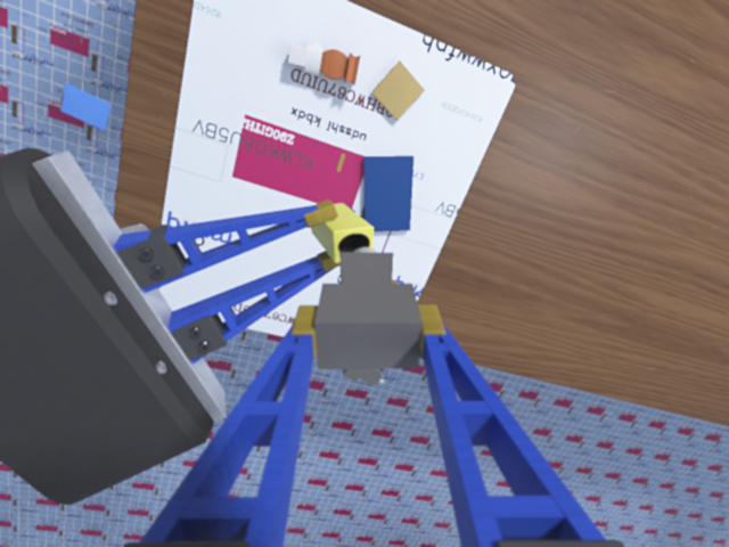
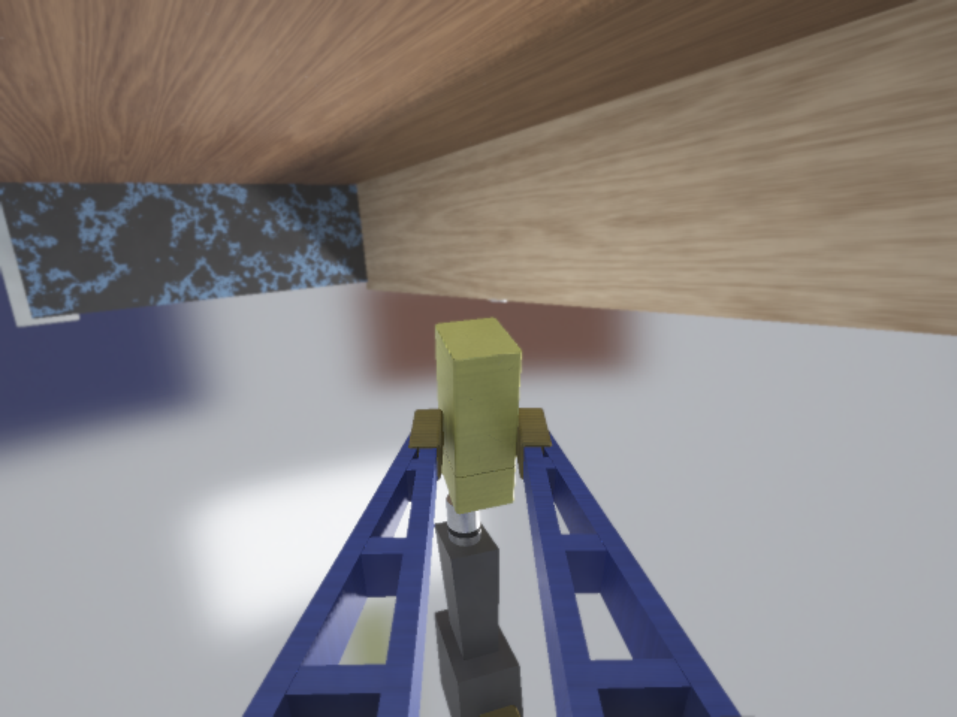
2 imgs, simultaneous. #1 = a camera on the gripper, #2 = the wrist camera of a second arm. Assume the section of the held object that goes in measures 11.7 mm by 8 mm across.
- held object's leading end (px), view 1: (366, 256)
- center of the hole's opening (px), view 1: (354, 245)
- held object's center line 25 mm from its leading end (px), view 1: (366, 285)
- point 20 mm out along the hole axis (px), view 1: (372, 263)
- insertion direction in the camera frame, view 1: [-0.36, -0.40, 0.84]
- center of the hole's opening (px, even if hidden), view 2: (475, 484)
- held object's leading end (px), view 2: (461, 498)
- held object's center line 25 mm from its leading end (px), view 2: (469, 590)
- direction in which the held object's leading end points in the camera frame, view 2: [-0.08, -0.99, -0.13]
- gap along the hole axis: 6.3 mm
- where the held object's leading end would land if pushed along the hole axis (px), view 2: (461, 479)
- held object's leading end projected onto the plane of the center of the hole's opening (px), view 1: (360, 250)

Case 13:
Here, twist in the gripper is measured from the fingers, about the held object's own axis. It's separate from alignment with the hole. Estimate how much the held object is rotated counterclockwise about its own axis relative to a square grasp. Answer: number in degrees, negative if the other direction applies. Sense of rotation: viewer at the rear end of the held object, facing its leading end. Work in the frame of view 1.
0

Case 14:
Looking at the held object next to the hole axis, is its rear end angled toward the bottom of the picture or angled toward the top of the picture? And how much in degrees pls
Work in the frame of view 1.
1° down

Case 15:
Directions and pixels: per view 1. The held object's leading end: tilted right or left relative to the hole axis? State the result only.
right

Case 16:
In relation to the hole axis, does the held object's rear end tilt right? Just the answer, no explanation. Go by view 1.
no

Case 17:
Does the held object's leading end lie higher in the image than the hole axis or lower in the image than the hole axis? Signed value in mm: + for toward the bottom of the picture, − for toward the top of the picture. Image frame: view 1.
2.8

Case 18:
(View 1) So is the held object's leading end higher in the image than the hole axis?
no

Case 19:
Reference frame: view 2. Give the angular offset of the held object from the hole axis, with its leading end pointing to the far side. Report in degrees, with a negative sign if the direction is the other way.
20
